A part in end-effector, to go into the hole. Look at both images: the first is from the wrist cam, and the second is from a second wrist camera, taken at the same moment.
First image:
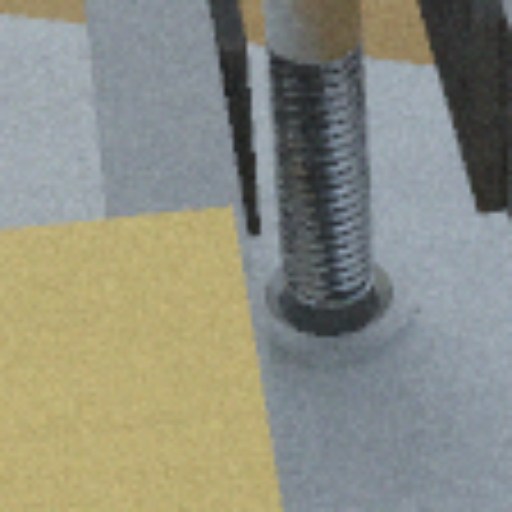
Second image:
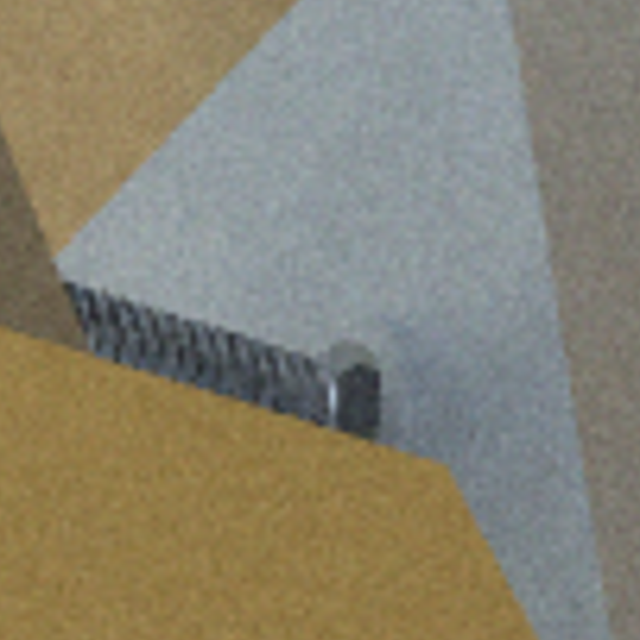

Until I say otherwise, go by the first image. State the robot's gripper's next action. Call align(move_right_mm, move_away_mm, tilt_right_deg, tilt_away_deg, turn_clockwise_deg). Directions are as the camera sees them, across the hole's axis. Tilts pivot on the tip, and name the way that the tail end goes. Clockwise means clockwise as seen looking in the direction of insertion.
align(0.0, 0.1, 0, 0, 0)
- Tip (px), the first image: x=327, y=278
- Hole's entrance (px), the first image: x=328, y=291
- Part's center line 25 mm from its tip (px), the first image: x=314, y=40
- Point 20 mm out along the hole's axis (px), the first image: x=318, y=104
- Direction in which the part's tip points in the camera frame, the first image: [0.11, 0.85, 0.51]
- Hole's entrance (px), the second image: x=327, y=429
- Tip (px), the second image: x=303, y=423
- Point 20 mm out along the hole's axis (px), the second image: x=19, y=335
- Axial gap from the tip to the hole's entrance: 1.6 mm
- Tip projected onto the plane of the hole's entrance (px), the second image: x=327, y=430
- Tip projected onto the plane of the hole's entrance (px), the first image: x=328, y=292
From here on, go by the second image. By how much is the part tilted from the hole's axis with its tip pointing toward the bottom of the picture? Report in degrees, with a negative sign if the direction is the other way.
0
